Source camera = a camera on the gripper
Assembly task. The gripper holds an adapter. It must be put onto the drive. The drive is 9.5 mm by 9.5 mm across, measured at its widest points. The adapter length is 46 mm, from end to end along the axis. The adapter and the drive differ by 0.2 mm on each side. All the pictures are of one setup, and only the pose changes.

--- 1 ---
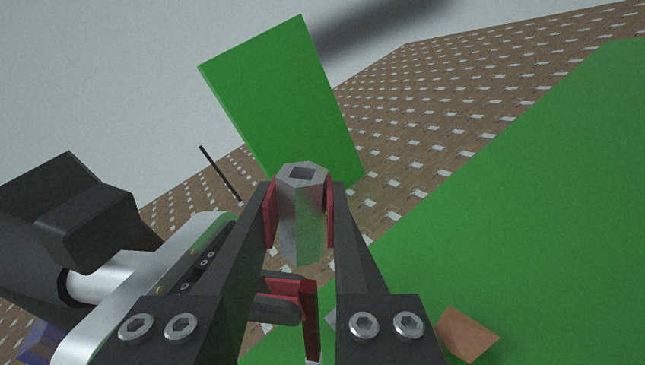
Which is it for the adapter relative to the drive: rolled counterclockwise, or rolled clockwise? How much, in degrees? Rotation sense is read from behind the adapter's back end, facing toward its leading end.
0°

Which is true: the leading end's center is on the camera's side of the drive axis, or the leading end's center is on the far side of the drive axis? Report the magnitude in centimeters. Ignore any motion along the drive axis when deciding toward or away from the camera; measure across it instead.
camera's side, 0.21 cm

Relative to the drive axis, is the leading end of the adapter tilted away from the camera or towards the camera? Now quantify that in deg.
away, 1°
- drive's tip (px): [307, 285]
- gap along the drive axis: 3.15 cm

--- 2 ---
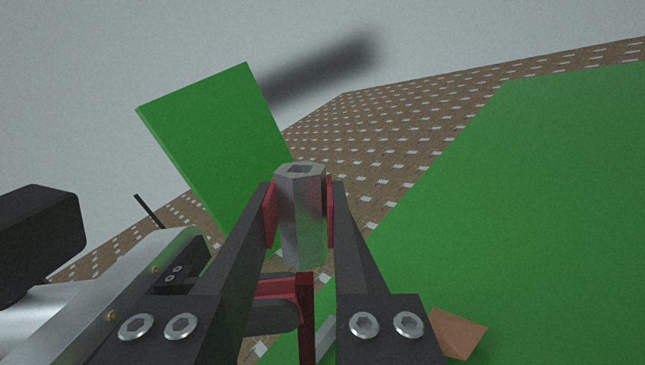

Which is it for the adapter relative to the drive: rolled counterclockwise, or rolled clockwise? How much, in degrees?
clockwise, 12°

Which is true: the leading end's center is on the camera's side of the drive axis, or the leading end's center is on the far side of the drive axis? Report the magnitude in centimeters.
camera's side, 0.04 cm

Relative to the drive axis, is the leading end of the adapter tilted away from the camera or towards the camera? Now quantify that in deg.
towards, 1°
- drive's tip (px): [304, 278]
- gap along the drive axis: 1.42 cm

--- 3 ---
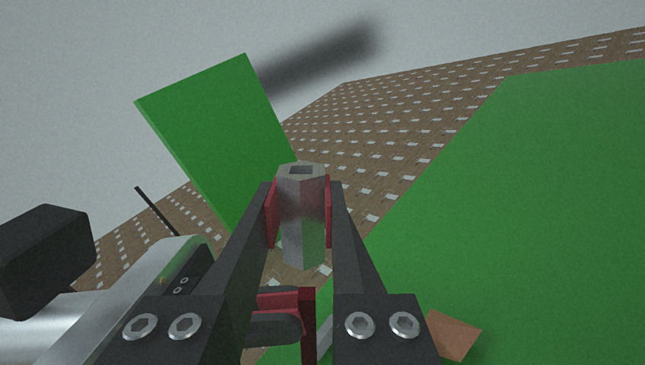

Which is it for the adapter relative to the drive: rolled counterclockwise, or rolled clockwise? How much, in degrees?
0°

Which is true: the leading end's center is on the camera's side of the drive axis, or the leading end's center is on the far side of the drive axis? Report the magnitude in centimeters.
0.00 cm

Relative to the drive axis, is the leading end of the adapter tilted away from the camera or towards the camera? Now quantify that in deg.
0°
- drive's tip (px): [306, 293]
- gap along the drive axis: 2.66 cm
